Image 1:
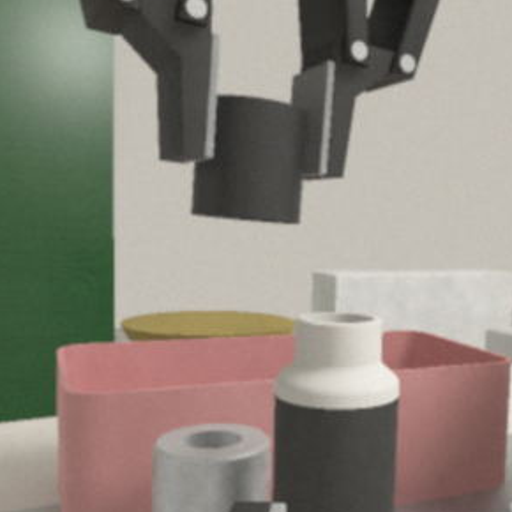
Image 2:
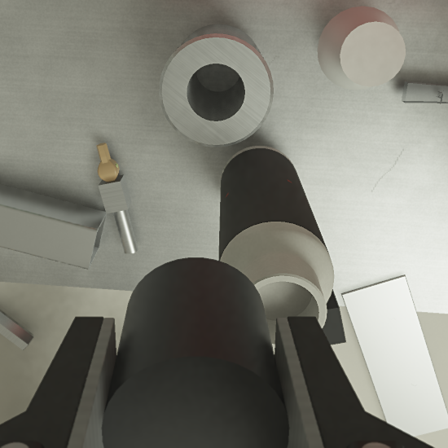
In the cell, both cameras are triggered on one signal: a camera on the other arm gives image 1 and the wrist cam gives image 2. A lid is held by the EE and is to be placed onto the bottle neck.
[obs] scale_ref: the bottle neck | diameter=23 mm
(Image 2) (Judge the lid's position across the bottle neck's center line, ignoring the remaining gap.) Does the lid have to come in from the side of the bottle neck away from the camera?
No
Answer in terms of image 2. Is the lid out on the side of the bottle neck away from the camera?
No
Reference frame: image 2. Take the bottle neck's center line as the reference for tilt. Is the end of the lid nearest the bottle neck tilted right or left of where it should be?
left
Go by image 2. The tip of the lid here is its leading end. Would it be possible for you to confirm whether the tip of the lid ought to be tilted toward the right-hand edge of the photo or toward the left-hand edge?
It ought to be tilted toward the right-hand edge.
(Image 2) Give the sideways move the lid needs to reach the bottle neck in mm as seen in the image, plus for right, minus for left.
+19.7 mm
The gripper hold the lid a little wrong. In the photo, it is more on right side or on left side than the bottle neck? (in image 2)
Left side
